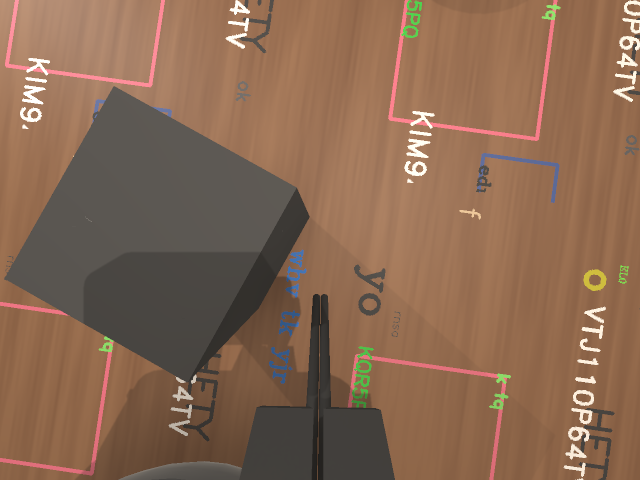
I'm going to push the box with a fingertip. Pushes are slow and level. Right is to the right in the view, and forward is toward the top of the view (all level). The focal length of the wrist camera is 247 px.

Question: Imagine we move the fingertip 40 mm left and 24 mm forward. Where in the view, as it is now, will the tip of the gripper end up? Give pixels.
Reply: (227, 250)

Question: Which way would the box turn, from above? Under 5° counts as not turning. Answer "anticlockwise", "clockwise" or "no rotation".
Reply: no rotation

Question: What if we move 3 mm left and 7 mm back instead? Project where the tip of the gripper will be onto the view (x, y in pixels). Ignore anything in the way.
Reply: (312, 322)

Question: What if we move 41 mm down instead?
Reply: (320, 288)

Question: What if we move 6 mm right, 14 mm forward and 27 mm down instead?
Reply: (331, 266)

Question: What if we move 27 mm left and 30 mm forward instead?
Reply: (256, 237)
